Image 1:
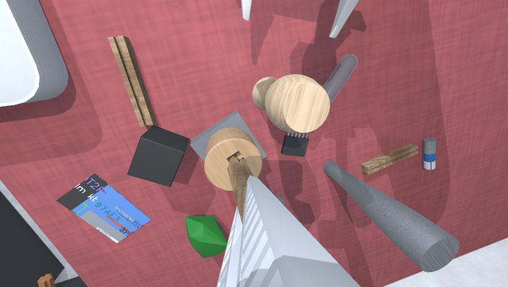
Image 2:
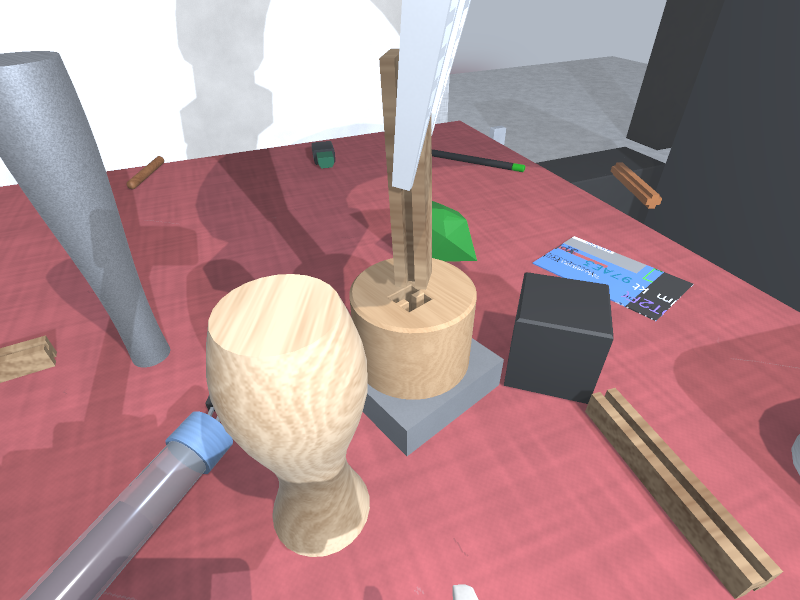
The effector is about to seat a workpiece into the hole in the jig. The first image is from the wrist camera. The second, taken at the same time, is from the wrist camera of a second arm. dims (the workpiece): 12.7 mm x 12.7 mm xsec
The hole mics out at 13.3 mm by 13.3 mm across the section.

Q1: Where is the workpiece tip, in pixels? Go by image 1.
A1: (236, 164)
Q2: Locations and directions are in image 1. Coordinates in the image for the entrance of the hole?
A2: (236, 160)
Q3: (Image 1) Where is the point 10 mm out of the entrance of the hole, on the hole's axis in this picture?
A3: (237, 164)
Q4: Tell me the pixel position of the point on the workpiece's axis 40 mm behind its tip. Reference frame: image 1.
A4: (245, 187)
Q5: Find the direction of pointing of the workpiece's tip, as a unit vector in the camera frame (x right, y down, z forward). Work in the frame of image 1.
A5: [-0.24, -0.30, 0.92]
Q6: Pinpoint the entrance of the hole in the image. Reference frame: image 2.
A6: (410, 297)
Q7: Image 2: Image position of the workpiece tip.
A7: (413, 278)
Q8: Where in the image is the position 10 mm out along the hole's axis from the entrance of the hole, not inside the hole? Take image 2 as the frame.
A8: (410, 278)
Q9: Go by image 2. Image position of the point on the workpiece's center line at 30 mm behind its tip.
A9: (411, 213)
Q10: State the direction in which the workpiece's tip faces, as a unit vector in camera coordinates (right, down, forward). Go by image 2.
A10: [0.06, 0.76, 0.64]
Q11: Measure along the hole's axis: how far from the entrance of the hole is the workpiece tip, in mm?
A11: 9.9 mm
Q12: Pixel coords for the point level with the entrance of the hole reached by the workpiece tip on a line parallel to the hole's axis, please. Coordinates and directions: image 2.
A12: (413, 297)
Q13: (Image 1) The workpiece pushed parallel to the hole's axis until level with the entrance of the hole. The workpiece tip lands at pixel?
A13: (235, 160)
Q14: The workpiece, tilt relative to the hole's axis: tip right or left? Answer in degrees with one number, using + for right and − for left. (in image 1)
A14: -3
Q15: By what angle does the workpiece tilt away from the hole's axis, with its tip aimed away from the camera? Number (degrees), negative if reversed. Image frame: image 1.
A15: 1
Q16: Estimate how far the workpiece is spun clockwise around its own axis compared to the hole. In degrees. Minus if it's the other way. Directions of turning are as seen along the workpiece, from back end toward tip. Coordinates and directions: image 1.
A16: -35
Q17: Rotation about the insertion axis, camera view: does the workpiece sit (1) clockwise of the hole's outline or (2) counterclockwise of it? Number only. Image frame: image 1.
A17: 2
